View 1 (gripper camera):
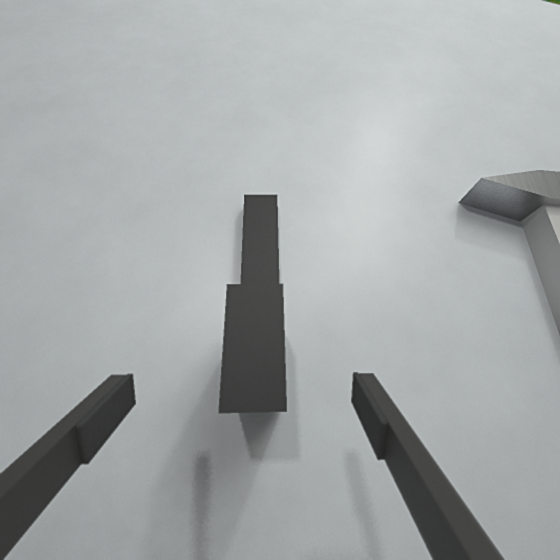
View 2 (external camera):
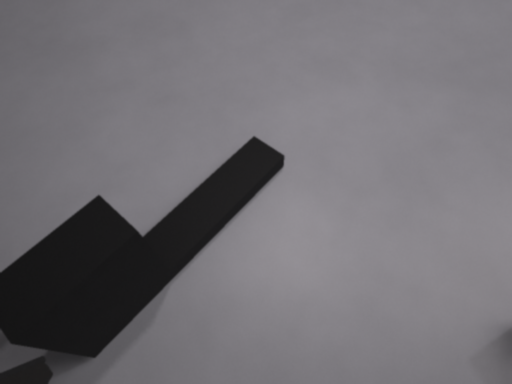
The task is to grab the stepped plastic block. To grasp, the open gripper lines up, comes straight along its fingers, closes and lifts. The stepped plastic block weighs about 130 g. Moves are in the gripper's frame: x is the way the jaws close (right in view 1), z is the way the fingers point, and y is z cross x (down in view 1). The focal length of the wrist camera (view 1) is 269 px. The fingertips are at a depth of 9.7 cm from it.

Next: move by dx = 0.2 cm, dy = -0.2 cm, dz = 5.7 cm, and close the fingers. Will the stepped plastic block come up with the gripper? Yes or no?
Yes

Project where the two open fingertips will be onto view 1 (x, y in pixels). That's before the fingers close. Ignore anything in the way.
(189, 326) and (327, 326)

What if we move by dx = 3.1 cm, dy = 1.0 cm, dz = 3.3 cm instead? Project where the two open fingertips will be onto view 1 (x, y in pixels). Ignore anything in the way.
(234, 366) and (392, 366)

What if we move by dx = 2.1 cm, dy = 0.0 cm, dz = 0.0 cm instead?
(194, 386) and (408, 385)
